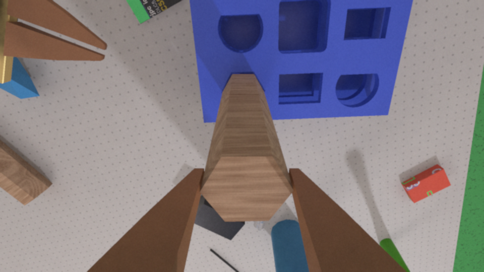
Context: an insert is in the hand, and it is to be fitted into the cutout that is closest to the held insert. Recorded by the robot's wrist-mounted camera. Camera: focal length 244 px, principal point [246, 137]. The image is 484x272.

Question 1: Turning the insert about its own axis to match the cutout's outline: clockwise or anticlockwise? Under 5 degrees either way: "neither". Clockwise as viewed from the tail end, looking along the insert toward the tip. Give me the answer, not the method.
neither
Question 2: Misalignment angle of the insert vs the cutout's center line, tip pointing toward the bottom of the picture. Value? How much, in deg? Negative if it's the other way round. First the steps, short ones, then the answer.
Tip at [243, 92]
50 mm back along its center line: [244, 112]
If it were straight, that would be at [243, 109]
The difference has a component of 2.6 px toward the bottom of the picture
At about 1.32 px/mm, that's 2.6 / 1.32 = 2.0 mm
Its tail end leans asin(2.0 / 50) = 2° that way, so its tip points toward the top of the picture
So: -2
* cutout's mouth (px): [243, 91]
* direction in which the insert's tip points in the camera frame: [-0.02, -0.45, 0.89]
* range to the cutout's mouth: 22.8 cm
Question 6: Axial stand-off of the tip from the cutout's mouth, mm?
Hard to tell when looking along the axis: probably 0 to 14 mm. A look from the side would settle it.
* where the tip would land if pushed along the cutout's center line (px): [243, 91]
